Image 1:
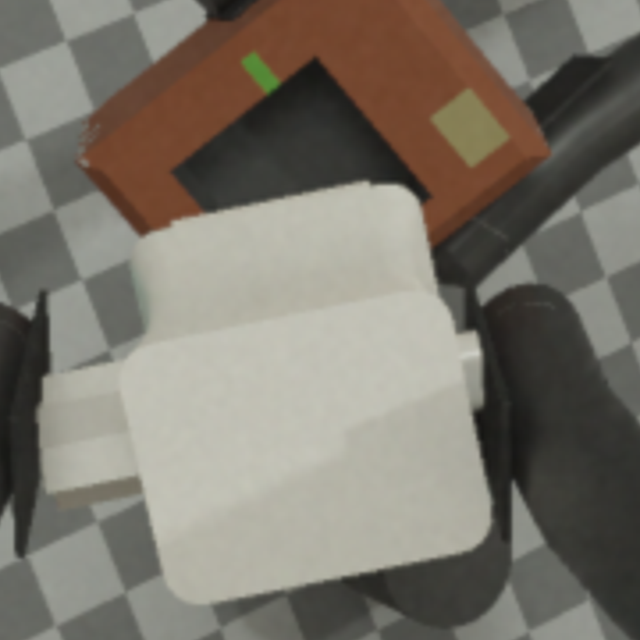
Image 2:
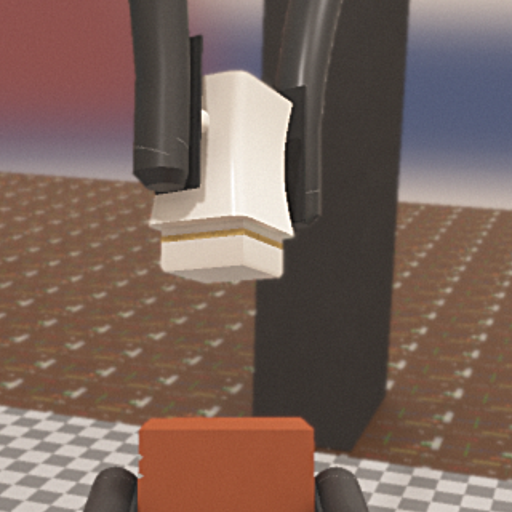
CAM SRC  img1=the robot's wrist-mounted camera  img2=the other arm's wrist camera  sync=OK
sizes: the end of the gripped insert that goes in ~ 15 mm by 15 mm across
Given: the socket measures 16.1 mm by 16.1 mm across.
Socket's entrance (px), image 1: (301, 184)
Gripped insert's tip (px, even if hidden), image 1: (290, 290)
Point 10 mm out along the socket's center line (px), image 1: (306, 219)
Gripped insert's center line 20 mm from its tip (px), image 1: (300, 387)
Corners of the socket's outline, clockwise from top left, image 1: (169, 171), (315, 55), (433, 196), (287, 310)
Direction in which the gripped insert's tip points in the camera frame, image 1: [-0.02, -0.19, 0.98]
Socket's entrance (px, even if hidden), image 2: (221, 421)
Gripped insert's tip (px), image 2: (222, 274)
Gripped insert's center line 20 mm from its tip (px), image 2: (222, 157)
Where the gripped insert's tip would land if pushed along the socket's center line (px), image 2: (223, 421)
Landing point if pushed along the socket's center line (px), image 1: (280, 196)
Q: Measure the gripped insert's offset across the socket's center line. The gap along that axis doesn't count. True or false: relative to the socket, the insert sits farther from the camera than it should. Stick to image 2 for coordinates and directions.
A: True
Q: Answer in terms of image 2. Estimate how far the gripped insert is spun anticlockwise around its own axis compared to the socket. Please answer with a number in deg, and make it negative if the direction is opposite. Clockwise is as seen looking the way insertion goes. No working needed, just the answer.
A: -27
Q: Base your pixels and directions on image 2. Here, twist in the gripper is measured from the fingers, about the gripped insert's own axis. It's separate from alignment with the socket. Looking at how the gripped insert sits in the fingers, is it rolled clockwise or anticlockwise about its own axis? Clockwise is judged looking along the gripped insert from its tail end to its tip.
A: Anticlockwise
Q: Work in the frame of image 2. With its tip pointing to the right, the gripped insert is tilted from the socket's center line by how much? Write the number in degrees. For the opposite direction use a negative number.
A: 0
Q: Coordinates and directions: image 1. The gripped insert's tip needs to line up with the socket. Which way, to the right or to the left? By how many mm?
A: 1.9 mm right
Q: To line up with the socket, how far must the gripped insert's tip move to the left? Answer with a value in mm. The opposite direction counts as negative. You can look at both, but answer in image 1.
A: -1.9
